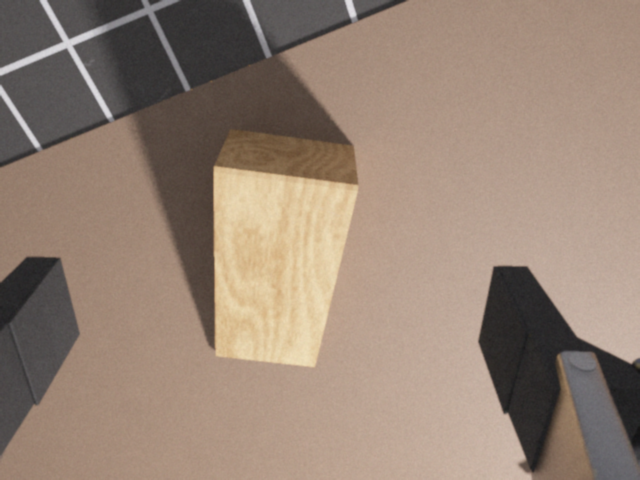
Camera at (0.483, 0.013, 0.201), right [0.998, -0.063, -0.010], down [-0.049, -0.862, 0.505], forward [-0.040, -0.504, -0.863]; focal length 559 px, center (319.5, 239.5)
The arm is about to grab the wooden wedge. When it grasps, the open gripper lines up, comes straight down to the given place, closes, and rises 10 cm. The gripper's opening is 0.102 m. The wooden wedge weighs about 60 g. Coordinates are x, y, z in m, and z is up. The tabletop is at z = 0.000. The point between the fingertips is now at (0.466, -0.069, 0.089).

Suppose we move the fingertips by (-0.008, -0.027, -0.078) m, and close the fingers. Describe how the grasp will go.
It's held firmly, and lifts cleanly.

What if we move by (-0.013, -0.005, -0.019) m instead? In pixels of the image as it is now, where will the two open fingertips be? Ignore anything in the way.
(56, 274) and (418, 280)

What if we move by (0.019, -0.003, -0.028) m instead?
(175, 245) and (524, 252)

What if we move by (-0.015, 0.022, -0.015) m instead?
(12, 191) and (419, 199)

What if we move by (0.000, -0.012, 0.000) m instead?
(84, 334) and (481, 341)

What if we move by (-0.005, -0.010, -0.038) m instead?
(112, 252) and (436, 258)

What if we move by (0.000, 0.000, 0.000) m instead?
(69, 297) and (483, 305)
